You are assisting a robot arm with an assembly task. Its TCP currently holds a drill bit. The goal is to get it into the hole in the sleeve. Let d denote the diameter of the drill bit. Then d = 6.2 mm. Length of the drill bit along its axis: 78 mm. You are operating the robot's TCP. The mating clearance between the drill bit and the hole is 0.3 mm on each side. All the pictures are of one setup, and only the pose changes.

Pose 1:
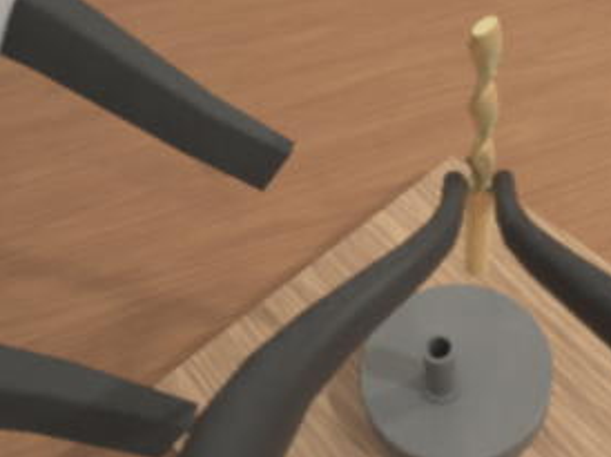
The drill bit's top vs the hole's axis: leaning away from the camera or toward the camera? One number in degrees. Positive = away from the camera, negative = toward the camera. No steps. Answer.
-3

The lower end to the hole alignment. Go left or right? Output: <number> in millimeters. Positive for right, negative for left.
-11

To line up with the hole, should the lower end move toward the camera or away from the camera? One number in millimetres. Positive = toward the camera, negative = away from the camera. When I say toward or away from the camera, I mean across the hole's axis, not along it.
4

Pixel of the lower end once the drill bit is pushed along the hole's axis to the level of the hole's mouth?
(476, 333)

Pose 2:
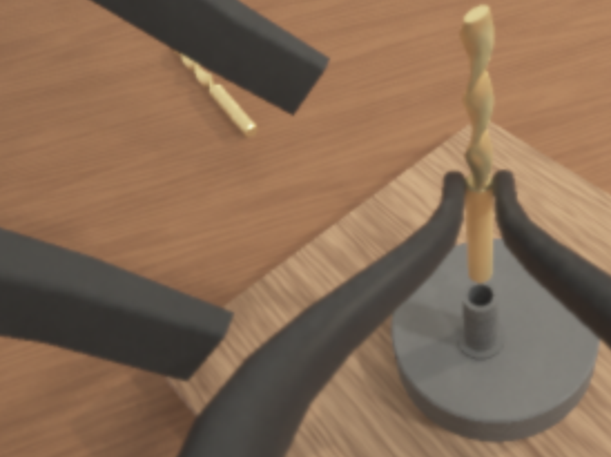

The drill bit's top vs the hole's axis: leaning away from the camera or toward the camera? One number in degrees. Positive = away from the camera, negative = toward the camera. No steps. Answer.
0

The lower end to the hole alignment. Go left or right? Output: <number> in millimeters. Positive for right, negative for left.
0

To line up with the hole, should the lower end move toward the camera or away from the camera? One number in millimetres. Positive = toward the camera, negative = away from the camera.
0

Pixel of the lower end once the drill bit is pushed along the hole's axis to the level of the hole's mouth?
(480, 295)

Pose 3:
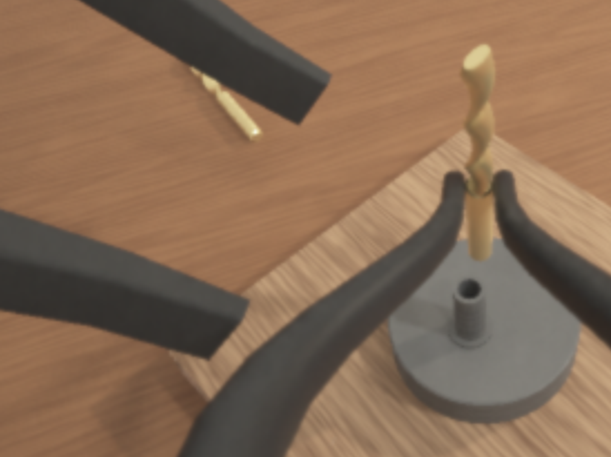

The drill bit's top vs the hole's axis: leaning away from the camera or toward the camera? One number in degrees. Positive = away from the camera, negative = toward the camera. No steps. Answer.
-13

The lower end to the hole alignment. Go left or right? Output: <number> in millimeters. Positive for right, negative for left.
-3

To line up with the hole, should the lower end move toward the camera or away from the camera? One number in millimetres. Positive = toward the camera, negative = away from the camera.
-4

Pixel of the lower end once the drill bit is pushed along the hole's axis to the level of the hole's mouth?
(480, 301)

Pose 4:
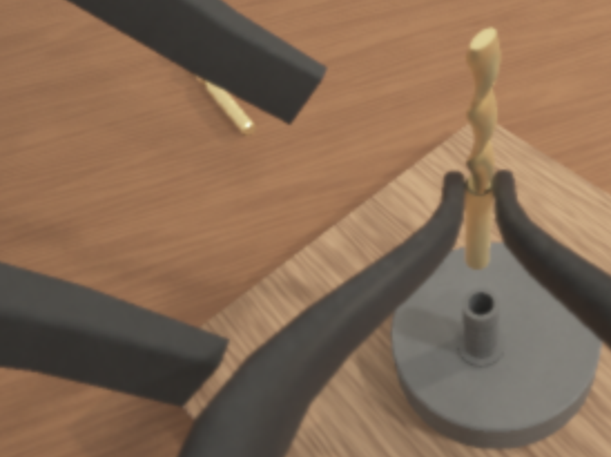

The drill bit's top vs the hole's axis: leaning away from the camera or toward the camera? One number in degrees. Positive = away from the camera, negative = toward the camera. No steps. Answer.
-7

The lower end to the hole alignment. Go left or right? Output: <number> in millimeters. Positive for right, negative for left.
1

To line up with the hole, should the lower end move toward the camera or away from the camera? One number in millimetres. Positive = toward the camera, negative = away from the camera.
7

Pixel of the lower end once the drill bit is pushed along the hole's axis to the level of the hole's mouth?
(477, 280)

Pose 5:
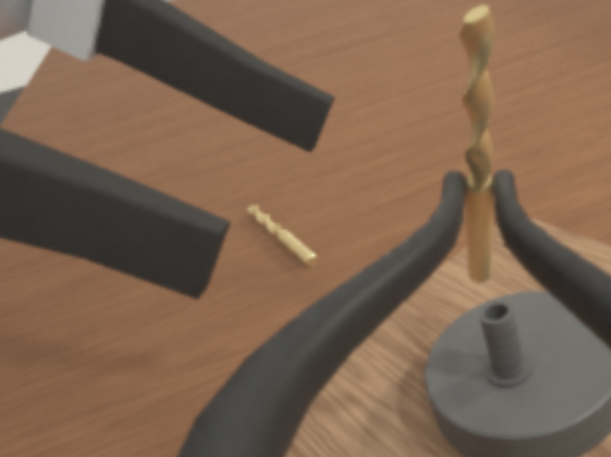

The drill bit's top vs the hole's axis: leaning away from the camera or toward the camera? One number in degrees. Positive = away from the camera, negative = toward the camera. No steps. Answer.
-20

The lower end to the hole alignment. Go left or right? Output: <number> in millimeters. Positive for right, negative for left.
2

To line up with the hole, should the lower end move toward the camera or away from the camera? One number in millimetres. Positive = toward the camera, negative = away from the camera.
-9

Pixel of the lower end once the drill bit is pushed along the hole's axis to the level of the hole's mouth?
(494, 334)

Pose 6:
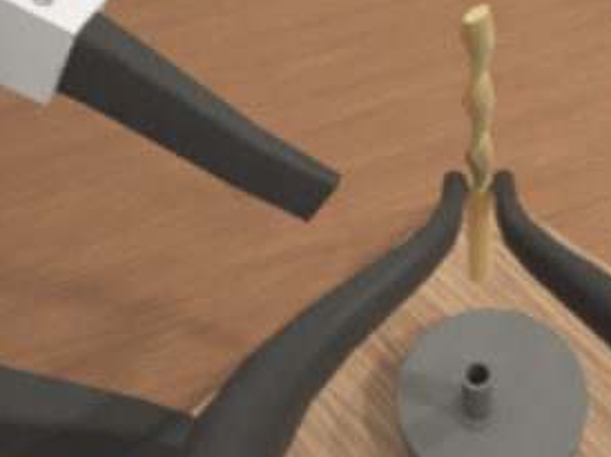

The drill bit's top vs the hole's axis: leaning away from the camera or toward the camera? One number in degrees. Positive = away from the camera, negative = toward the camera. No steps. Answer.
0

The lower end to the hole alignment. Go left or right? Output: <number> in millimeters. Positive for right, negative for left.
-1

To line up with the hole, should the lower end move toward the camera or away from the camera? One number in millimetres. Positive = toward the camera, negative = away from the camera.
6

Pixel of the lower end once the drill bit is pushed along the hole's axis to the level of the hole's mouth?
(481, 353)

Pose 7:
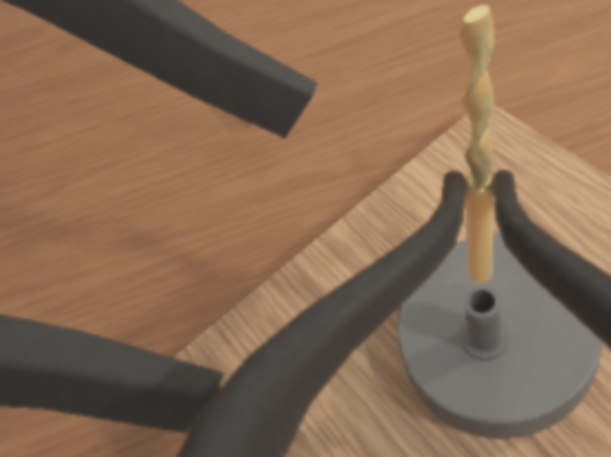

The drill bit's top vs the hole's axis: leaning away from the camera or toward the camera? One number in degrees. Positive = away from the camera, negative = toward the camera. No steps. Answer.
5

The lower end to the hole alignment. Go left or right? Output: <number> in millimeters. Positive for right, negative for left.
0

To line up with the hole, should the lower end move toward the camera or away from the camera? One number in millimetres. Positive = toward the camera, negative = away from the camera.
1

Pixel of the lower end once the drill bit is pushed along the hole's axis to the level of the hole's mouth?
(482, 296)
